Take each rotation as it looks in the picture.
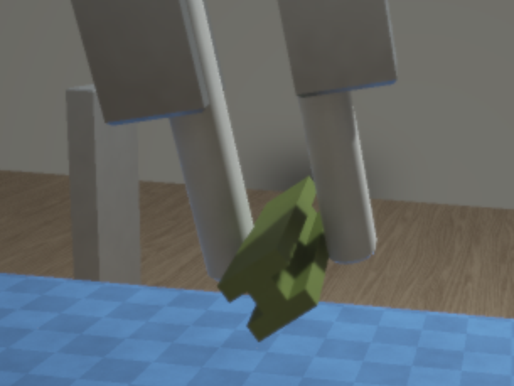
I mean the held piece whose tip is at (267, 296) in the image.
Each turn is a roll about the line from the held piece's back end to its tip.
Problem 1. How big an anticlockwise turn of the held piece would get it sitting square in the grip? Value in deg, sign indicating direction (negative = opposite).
-24
